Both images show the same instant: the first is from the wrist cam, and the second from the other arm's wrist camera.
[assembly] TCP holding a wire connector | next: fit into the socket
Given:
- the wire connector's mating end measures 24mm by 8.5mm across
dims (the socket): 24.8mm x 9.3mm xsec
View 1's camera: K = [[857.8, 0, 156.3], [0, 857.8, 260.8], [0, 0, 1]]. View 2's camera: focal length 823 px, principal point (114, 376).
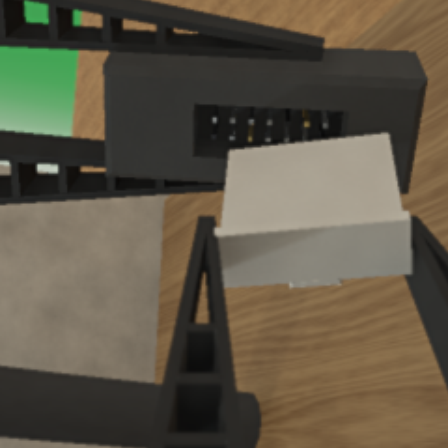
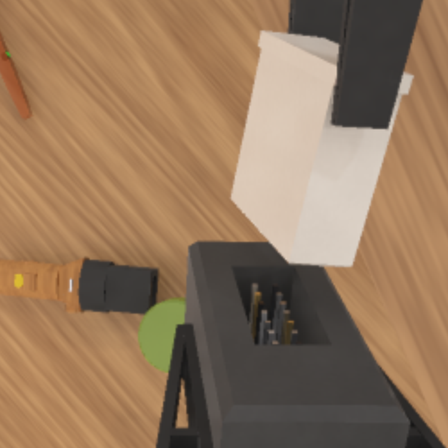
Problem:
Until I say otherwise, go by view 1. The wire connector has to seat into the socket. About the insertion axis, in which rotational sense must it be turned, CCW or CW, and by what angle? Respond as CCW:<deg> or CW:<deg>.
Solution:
CW:11
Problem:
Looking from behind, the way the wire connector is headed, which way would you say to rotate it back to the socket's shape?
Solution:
Clockwise.
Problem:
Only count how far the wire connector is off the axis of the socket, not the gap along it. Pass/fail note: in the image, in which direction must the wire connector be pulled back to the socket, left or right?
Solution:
Left
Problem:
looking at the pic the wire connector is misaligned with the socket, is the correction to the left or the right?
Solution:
to the left
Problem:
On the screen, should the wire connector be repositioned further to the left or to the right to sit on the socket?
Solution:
It should be repositioned further to the left.
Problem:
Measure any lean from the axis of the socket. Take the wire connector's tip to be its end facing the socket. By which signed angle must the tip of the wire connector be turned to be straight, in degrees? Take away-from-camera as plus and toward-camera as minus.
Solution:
+7°
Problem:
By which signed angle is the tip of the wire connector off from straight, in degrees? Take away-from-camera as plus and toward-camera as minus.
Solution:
-7°
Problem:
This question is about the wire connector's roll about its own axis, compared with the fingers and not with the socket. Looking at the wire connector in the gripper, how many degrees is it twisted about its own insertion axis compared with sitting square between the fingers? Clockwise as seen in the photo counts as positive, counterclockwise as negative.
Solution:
-11°
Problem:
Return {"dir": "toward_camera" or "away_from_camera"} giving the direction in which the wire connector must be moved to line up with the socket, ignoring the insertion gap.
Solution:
{"dir": "toward_camera"}
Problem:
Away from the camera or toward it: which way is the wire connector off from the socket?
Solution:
away
